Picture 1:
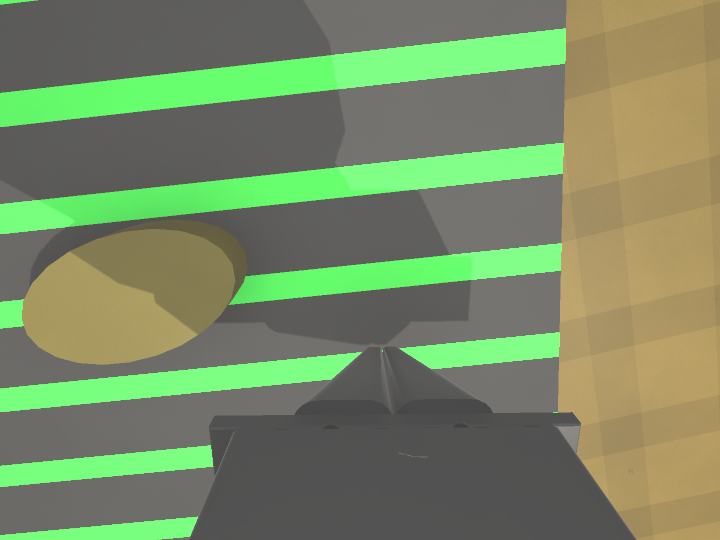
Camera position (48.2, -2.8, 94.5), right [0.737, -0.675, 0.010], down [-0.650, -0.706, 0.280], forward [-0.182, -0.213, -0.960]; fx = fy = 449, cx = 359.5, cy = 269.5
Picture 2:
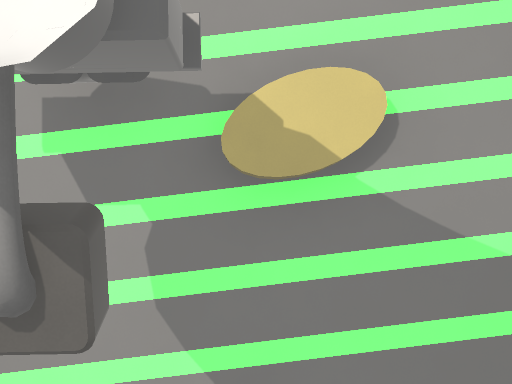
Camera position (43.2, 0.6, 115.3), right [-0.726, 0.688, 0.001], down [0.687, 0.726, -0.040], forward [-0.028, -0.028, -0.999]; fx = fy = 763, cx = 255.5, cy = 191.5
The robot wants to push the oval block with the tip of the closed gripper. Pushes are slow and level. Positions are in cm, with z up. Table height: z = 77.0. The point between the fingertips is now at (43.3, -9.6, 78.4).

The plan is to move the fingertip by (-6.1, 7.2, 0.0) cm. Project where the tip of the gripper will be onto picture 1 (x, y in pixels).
(141, 330)

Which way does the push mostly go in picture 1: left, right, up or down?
left

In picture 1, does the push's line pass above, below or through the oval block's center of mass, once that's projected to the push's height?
Below it

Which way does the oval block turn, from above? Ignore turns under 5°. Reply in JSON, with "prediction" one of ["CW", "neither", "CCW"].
{"prediction": "CW"}

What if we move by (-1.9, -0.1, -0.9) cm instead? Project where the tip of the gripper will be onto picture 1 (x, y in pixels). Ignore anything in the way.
(348, 377)

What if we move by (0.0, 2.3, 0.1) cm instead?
(342, 319)

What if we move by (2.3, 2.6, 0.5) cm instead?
(382, 277)
